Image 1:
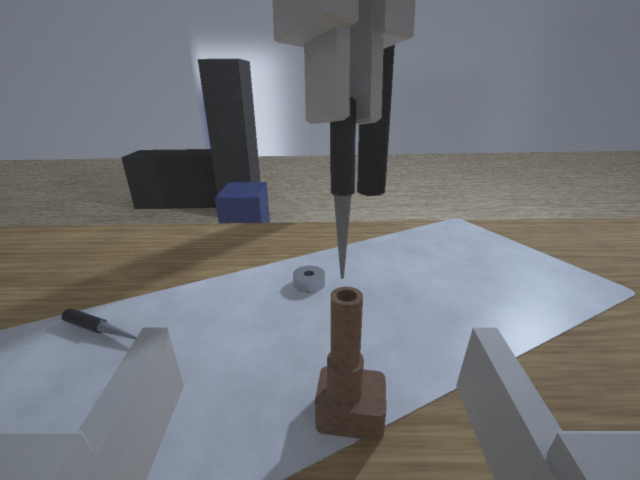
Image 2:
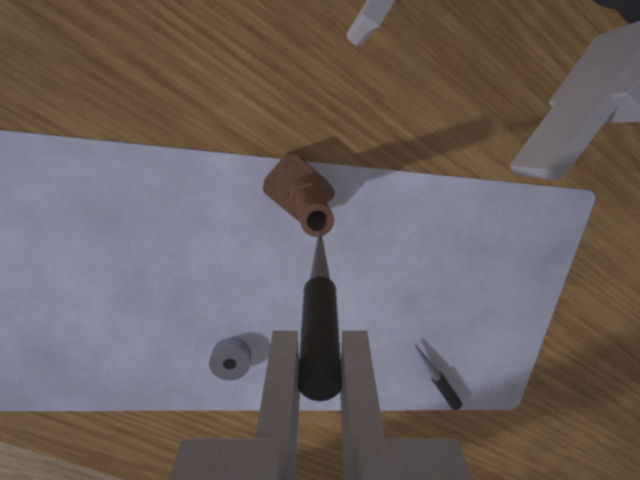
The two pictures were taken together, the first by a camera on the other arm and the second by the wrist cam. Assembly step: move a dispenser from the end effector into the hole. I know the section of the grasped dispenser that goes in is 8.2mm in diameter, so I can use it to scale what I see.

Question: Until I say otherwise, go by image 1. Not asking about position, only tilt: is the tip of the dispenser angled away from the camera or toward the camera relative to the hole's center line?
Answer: toward

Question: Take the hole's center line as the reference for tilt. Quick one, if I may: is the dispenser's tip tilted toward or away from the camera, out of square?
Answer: Toward

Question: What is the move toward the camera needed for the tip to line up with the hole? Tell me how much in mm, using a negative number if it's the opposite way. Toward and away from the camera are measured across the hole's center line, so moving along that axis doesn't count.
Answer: 2.6
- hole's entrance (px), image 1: [346, 295]
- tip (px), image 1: [342, 278]
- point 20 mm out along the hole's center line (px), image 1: [347, 259]
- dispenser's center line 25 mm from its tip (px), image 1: [342, 227]
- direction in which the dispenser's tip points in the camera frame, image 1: [0.01, 0.97, 0.23]
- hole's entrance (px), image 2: [317, 220]
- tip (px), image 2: [319, 233]
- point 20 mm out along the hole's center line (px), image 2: [322, 234]
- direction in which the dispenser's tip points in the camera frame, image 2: [0.00, -0.49, 0.87]
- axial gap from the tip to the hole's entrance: 8.1 mm
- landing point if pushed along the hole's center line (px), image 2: [317, 227]
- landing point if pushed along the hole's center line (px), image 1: [342, 292]
